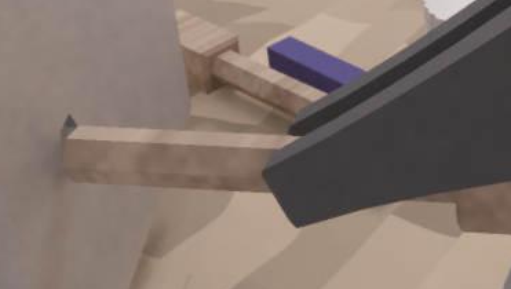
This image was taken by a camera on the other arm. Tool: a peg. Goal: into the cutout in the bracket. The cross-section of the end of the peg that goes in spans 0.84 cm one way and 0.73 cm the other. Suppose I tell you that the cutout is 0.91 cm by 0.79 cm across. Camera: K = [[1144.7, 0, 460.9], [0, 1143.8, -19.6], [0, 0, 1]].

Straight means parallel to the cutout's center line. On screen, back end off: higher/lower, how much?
Lower, 5°
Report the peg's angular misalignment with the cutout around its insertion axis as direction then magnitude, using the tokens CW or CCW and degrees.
CW 6
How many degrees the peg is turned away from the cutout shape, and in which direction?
6° clockwise
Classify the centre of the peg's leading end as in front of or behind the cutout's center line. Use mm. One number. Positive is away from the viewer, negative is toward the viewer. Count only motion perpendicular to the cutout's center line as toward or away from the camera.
0.0
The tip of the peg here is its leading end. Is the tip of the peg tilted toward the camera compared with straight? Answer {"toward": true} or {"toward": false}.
{"toward": false}
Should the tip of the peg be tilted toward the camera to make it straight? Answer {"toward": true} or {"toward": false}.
{"toward": true}
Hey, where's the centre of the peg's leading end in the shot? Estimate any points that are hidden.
[75, 153]
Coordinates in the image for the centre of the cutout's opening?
[70, 143]
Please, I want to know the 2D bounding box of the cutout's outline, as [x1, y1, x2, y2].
[60, 115, 79, 172]
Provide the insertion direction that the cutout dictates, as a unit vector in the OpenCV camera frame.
[-1.00, 0.05, -0.01]
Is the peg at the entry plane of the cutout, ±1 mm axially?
yes
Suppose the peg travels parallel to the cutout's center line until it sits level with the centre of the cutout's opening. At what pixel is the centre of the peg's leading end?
[70, 154]
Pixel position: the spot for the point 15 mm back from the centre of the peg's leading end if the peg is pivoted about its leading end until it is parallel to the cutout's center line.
[175, 148]
